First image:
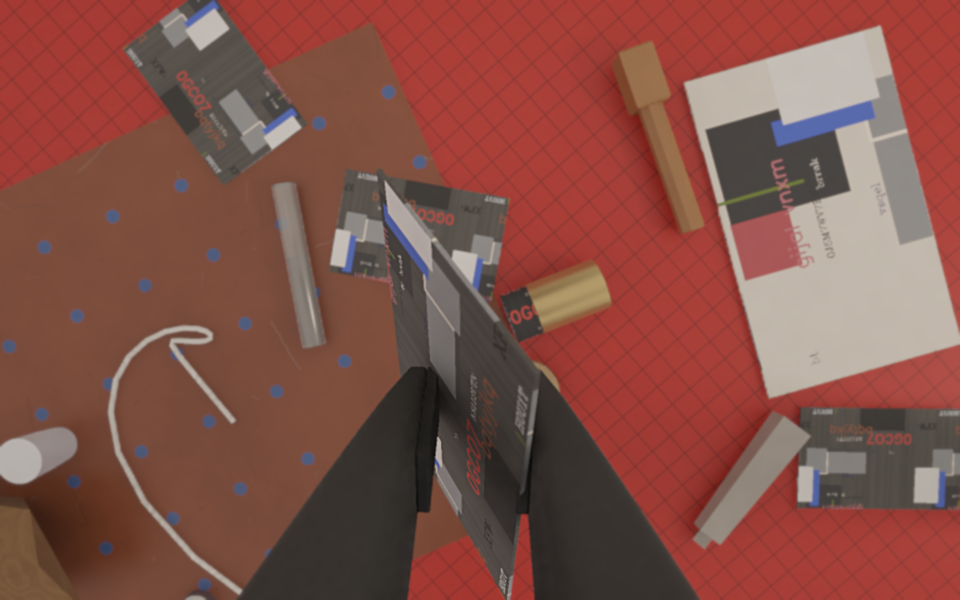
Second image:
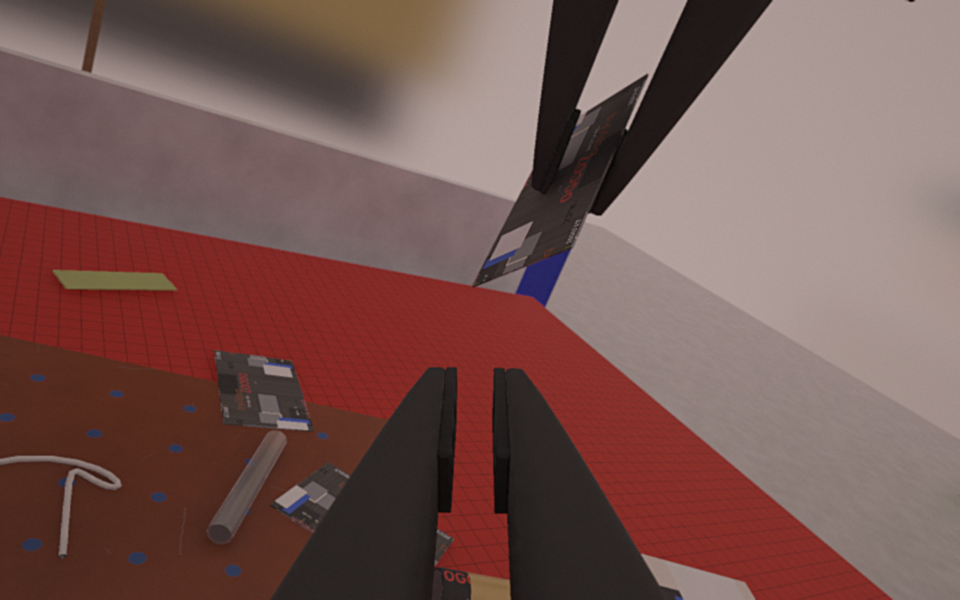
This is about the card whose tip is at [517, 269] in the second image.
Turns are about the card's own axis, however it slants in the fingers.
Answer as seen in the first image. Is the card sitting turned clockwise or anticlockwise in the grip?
Anticlockwise
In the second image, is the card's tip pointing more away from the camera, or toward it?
Toward
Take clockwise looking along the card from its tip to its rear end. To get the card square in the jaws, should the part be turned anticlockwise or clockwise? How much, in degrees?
Anticlockwise, 30°
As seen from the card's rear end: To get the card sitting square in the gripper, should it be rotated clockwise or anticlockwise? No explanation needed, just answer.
Clockwise
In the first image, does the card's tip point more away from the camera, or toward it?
Away
